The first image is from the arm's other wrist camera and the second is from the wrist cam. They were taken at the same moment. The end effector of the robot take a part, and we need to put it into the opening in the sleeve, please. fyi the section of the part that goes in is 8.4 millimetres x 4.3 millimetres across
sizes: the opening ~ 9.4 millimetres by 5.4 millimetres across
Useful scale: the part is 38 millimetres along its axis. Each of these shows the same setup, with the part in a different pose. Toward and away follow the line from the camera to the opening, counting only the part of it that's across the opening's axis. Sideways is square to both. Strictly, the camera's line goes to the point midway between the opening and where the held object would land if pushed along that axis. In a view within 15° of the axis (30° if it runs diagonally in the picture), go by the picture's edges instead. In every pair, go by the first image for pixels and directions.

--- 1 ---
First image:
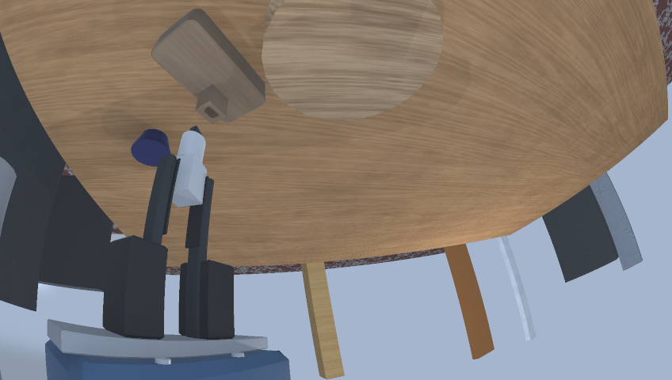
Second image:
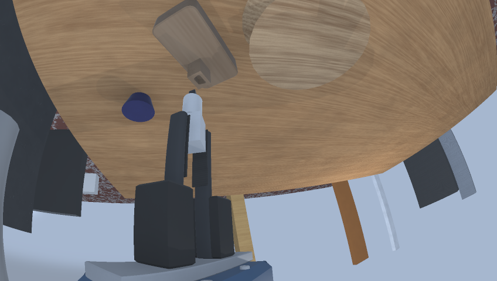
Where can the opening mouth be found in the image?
[210, 113]

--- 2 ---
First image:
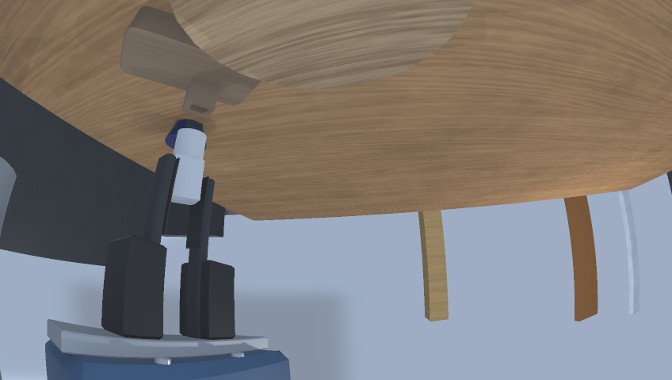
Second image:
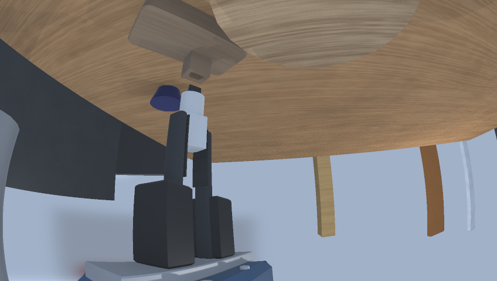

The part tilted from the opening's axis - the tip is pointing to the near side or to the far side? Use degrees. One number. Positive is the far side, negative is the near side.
0

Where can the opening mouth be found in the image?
[197, 109]

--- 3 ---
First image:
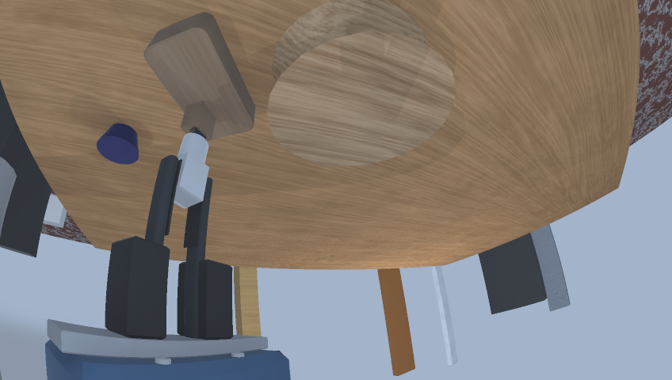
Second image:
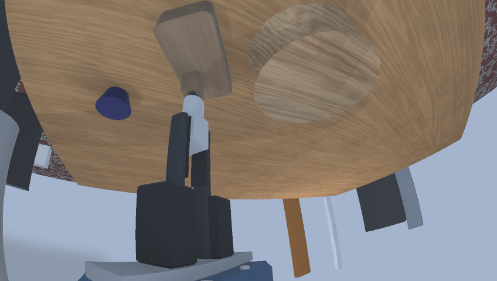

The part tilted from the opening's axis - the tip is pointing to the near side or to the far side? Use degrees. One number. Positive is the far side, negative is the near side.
5

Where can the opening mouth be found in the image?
[196, 133]

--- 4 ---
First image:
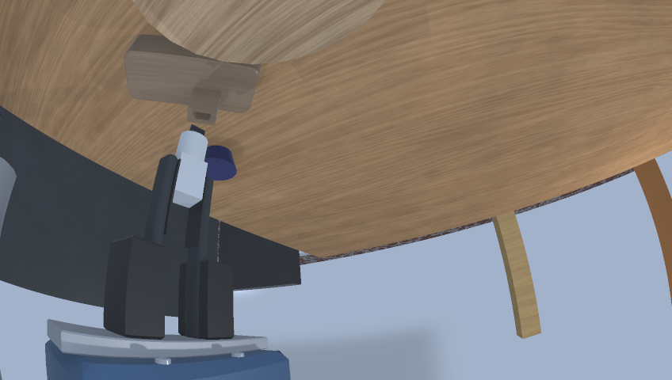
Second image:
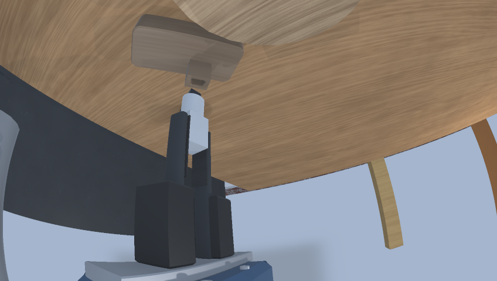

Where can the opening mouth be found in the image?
[201, 116]
